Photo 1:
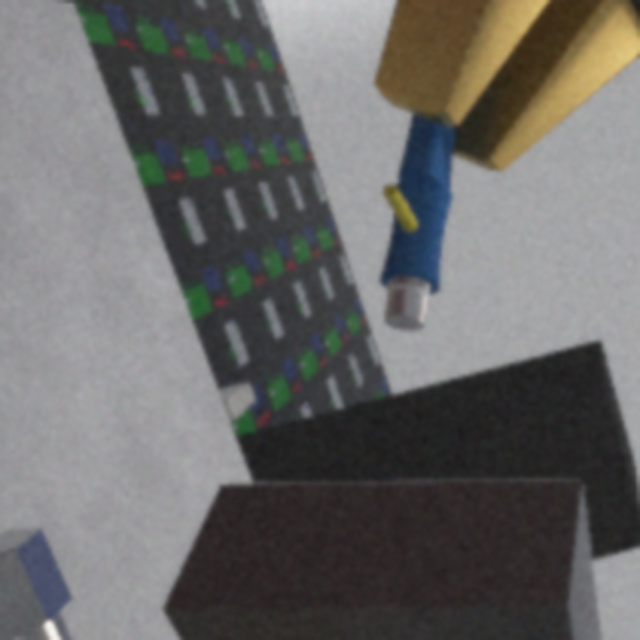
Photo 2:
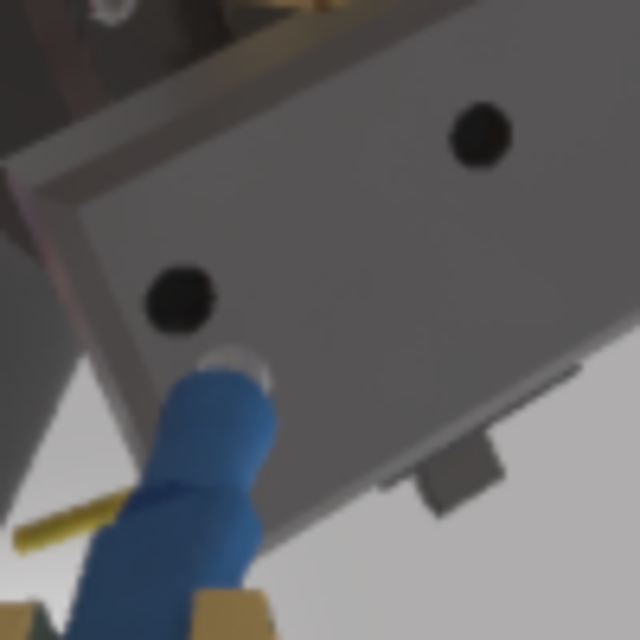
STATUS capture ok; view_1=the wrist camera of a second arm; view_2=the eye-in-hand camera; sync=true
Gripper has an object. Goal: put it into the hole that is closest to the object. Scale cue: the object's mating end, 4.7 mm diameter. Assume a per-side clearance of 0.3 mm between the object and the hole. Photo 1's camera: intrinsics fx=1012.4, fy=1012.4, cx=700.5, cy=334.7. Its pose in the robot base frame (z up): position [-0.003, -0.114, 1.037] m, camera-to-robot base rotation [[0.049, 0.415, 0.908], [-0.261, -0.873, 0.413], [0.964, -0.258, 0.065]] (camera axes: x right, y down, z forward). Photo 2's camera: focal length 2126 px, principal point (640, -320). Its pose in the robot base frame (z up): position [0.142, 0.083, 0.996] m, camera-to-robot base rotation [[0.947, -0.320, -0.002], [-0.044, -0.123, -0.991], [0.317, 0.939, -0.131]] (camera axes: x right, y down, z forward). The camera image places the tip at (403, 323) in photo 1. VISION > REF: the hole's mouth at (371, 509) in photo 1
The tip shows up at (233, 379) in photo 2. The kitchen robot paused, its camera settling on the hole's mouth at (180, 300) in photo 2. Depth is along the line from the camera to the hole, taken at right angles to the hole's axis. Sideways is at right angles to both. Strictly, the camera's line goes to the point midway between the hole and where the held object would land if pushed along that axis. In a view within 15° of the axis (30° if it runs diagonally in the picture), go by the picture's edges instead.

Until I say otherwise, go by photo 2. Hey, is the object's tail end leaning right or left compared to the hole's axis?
Left

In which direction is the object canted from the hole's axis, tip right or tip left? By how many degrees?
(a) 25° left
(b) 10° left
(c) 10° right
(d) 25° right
d

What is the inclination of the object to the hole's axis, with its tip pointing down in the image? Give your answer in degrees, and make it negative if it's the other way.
-13

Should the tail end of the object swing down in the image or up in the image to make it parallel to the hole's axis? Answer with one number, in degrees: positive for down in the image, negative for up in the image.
-13

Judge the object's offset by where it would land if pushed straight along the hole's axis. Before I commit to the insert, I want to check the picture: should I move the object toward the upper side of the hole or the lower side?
Move it toward the lower side in the picture.

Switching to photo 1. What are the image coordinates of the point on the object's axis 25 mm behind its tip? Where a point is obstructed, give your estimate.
(431, 141)

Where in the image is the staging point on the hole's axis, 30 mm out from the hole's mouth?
(431, 318)

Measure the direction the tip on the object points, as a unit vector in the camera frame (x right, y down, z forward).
[-0.03, 0.93, -0.37]

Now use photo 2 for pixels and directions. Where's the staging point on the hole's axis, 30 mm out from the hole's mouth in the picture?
(295, 405)

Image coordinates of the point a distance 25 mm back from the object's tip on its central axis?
(146, 621)

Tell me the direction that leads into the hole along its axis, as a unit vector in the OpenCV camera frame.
[-0.43, 0.05, 0.90]

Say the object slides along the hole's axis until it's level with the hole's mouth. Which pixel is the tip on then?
(141, 291)

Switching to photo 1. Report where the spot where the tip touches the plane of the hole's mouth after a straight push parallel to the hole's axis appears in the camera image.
(345, 493)
